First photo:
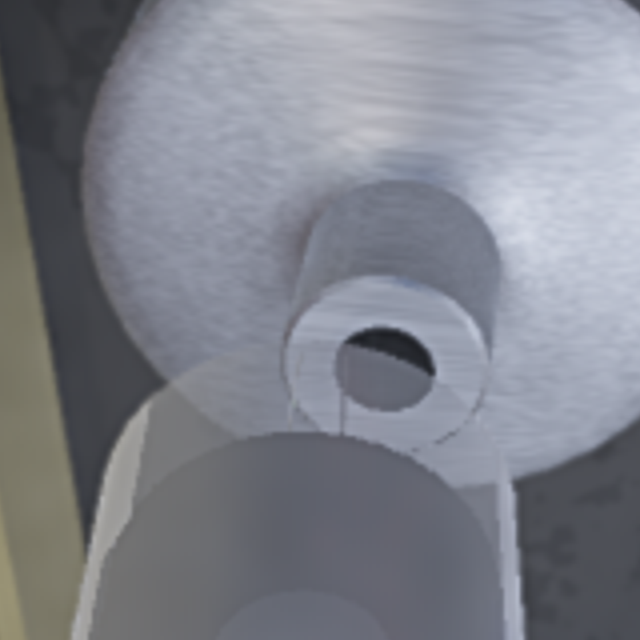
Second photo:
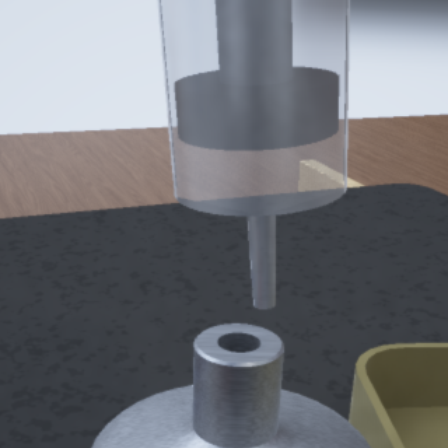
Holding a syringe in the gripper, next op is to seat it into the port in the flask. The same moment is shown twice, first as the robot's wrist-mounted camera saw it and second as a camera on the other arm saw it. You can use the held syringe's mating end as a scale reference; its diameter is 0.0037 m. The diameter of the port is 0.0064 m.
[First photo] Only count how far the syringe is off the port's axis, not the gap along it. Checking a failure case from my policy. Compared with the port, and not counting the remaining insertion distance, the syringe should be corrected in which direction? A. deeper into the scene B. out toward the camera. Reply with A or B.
A
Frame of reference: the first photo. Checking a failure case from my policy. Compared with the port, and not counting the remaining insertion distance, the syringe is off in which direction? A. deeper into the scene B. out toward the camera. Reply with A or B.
B
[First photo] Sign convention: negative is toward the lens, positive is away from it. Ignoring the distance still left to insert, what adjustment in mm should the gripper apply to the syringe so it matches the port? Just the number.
4.5
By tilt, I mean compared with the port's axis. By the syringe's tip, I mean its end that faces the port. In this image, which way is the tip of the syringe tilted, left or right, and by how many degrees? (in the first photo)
Left, 5 degrees
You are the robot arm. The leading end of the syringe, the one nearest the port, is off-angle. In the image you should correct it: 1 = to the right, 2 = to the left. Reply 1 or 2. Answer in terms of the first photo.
1
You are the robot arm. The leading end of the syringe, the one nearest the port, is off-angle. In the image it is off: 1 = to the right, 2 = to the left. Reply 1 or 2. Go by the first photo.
2
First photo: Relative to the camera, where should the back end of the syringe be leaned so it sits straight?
Away from the camera
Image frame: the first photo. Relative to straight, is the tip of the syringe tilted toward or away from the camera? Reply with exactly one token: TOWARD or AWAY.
AWAY
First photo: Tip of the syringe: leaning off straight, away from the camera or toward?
Away
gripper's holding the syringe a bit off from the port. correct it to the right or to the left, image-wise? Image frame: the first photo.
to the right
